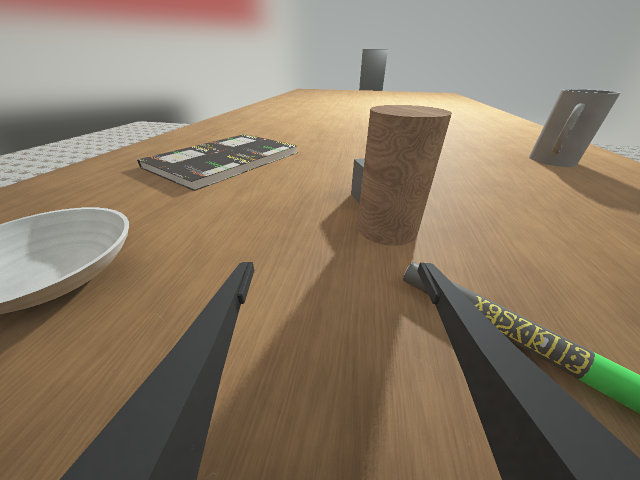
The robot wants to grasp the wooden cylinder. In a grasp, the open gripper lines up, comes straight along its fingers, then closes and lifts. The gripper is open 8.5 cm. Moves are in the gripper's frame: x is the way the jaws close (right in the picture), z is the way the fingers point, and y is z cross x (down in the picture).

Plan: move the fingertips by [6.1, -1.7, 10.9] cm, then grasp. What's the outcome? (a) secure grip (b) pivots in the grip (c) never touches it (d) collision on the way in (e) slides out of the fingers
a

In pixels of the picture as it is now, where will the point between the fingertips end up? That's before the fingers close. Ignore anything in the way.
[402, 164]

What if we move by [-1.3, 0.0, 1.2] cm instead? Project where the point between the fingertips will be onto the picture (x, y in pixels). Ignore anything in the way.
[311, 251]

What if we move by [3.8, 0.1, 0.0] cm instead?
[409, 268]
